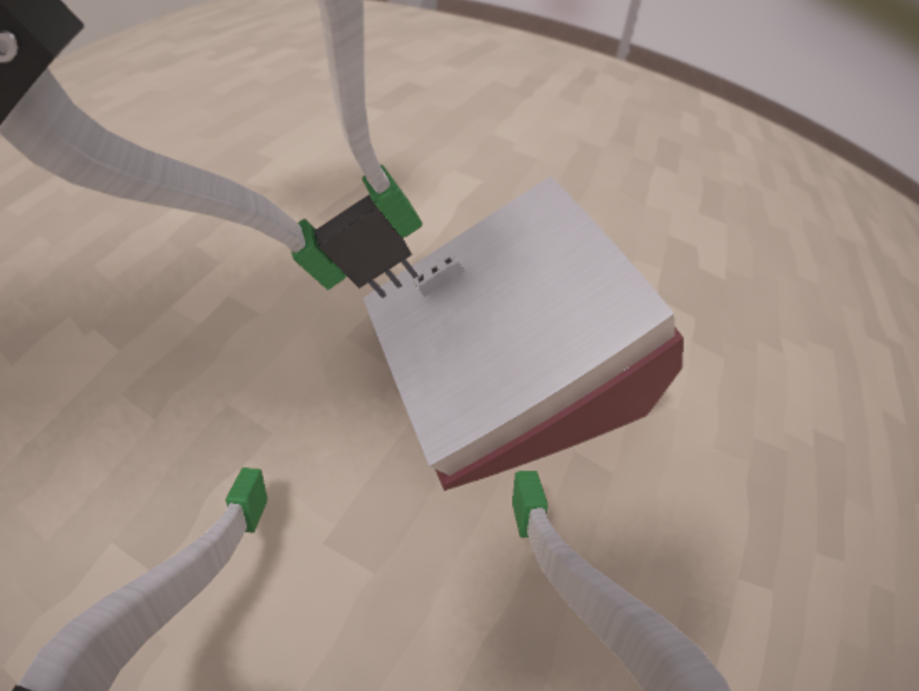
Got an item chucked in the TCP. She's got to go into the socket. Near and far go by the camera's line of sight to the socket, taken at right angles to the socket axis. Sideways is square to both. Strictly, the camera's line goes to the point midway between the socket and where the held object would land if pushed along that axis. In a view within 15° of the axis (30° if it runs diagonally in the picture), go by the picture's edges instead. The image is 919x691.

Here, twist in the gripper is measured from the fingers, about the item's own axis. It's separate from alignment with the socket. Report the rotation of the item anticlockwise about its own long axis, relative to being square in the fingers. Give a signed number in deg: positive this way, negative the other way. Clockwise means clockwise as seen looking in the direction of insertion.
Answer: 0
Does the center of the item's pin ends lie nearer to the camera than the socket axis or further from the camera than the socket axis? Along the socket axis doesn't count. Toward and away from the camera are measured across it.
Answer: nearer
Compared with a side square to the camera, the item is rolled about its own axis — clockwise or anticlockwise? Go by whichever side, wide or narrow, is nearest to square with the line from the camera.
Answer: clockwise
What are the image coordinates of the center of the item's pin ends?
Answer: [399, 285]
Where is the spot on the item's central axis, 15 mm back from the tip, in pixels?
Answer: [373, 253]
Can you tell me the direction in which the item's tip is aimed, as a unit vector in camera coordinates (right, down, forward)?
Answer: [0.41, 0.51, 0.76]
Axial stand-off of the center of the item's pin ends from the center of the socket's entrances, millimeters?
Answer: 15.5 mm
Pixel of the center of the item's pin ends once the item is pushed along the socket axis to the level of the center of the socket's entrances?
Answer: [424, 312]
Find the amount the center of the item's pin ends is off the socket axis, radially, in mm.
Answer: 14.9
